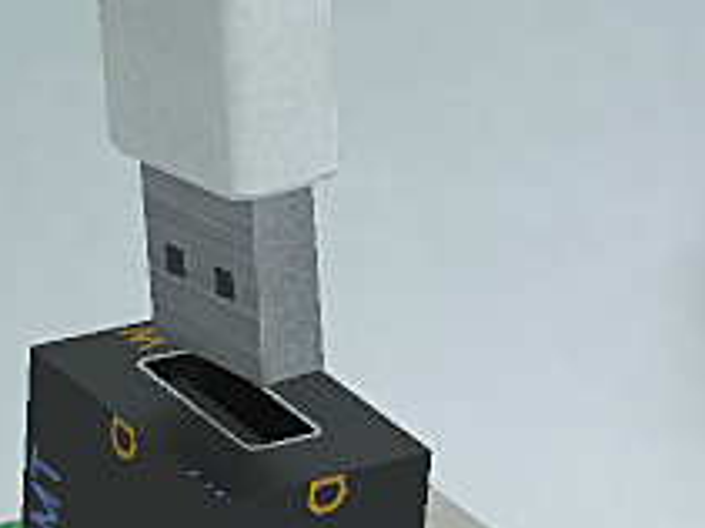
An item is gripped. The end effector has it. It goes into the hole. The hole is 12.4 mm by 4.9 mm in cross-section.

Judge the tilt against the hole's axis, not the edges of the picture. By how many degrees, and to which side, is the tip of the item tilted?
8° to the right

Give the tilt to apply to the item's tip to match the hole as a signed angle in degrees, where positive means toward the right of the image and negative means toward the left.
-8°

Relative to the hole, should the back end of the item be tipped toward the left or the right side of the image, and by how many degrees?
Toward the right side, 8 degrees

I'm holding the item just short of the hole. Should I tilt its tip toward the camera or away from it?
Away from the camera.

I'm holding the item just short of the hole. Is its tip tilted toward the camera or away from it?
Toward the camera.

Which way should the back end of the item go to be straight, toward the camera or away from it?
Toward the camera, by 5°.

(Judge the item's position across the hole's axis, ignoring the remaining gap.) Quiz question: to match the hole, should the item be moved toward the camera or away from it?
Away from it
